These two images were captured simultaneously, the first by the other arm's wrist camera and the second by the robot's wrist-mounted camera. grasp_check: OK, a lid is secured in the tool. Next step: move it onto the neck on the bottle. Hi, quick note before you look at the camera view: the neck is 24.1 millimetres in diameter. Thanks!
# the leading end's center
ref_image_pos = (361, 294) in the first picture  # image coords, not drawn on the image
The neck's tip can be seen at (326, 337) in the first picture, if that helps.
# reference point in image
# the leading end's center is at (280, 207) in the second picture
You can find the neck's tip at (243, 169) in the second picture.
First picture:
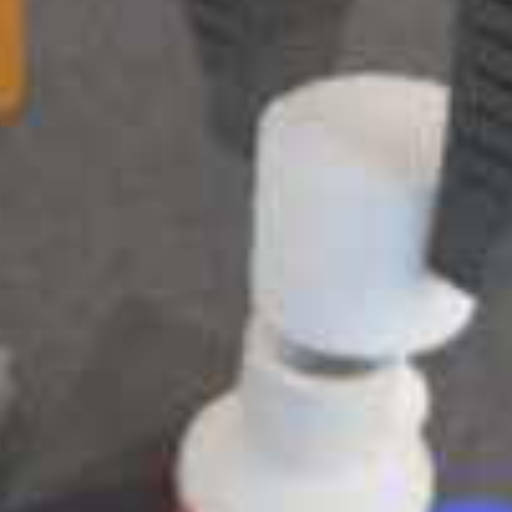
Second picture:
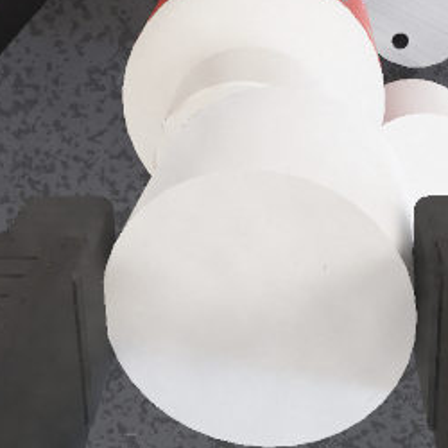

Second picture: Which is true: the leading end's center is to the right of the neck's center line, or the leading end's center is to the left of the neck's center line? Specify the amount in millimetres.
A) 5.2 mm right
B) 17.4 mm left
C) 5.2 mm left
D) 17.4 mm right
A

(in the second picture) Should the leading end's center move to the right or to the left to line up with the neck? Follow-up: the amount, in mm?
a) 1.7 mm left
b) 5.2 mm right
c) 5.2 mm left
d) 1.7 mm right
c
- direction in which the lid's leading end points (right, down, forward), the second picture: [0.14, -0.34, 0.93]
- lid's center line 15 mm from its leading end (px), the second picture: (267, 265)
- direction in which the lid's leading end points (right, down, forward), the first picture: [0.03, 0.73, 0.69]
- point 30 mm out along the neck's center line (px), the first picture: (355, 162)

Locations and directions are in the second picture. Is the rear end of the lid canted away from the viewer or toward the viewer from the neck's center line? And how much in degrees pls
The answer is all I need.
1° away

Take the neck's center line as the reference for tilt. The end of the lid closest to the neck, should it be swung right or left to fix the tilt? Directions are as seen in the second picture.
It should be swung left.

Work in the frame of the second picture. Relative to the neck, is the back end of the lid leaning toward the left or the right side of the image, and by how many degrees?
Toward the left side, 4 degrees
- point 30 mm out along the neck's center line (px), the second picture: (227, 279)
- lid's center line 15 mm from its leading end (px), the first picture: (371, 200)
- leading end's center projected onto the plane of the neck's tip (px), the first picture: (350, 355)
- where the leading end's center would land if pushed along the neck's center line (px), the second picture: (282, 171)
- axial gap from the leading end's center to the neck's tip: 11.3 mm

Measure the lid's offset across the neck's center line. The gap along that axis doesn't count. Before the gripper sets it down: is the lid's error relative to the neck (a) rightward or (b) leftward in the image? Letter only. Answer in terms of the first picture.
a
